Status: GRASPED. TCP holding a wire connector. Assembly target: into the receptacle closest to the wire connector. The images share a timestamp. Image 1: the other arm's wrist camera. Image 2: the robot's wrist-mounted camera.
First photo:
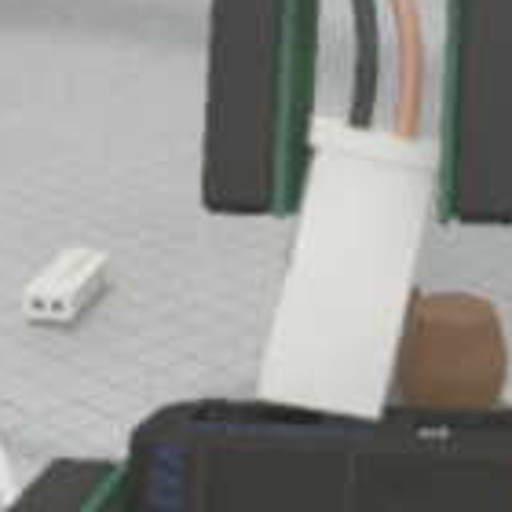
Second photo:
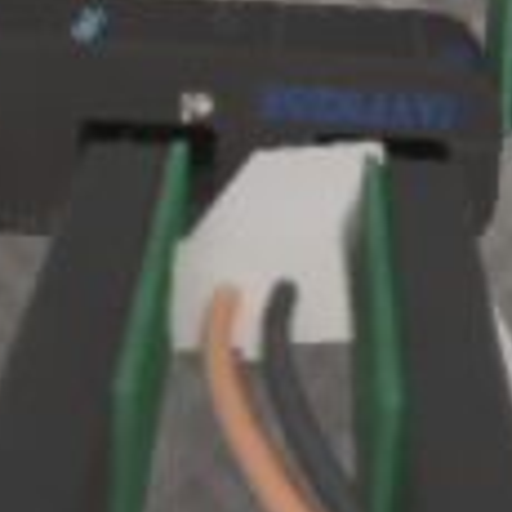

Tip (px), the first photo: [317, 401]
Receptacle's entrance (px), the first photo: [261, 414]
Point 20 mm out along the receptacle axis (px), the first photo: [273, 196]
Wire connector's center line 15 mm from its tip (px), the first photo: [354, 243]
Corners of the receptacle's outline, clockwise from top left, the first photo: [188, 420], [205, 405], [331, 409], [321, 425]
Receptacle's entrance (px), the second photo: [378, 176]
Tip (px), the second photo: [321, 185]
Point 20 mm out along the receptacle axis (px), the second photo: [388, 277]
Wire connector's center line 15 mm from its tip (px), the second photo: [286, 244]
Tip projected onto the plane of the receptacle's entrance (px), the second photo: [321, 179]
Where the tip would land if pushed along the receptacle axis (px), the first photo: [316, 415]
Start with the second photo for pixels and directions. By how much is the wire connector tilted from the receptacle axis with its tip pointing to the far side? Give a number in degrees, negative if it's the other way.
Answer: 5
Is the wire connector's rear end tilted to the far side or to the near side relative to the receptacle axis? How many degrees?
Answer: 5° to the near side
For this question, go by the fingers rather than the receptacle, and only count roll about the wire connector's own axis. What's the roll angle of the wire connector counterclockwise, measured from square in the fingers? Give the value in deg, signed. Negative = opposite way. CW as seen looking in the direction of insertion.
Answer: 11
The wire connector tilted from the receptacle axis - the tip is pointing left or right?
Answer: Right
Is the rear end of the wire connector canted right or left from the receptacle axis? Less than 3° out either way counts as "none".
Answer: Left
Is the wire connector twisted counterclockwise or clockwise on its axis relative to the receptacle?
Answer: Counterclockwise
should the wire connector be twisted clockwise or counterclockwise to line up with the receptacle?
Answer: clockwise
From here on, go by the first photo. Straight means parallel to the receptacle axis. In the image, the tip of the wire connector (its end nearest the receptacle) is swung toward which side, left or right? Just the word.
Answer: left
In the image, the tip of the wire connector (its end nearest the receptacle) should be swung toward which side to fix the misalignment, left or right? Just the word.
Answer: right
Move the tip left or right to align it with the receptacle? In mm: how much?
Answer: 4.9 mm left
